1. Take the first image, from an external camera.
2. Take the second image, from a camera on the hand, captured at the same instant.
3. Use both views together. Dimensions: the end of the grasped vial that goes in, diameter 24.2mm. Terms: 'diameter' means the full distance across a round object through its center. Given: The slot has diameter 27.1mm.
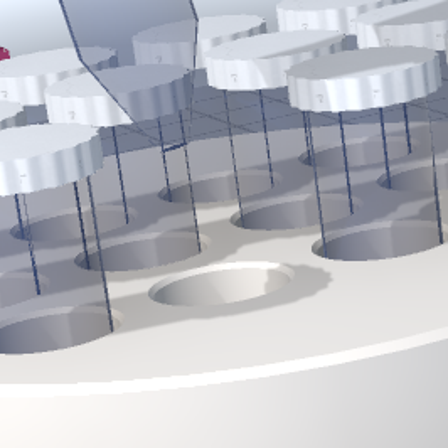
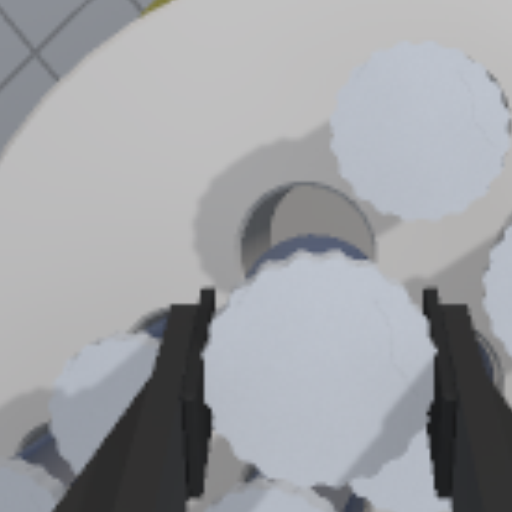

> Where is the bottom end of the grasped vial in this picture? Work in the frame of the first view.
(174, 147)
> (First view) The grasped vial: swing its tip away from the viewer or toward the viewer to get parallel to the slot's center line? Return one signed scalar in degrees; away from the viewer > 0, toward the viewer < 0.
4.8
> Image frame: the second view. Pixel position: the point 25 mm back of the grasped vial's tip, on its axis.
(314, 313)
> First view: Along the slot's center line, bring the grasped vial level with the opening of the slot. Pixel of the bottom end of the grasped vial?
(194, 281)
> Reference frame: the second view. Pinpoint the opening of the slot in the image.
(305, 253)
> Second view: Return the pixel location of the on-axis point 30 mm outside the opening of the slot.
(273, 276)
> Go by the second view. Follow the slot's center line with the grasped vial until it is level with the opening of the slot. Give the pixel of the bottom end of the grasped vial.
(336, 264)
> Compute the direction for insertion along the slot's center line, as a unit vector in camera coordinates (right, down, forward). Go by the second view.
[0.17, -0.14, 0.97]
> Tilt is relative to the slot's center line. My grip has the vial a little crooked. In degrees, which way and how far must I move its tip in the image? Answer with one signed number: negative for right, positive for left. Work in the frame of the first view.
10.3°
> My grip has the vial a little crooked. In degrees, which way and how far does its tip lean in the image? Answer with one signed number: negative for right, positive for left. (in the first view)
-10.3°
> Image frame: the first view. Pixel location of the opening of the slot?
(221, 283)
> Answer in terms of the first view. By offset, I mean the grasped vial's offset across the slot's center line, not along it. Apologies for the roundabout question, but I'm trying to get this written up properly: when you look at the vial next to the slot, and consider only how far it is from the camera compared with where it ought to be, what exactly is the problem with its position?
It's too far from the camera
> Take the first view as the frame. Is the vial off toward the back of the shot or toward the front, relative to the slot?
Toward the back
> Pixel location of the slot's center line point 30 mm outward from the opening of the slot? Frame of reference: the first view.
(200, 133)
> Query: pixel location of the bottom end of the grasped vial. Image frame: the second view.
(311, 285)
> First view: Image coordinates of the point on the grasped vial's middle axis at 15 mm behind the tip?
(149, 73)
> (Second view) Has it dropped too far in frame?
Yes
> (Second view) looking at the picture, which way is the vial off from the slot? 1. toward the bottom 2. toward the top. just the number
1
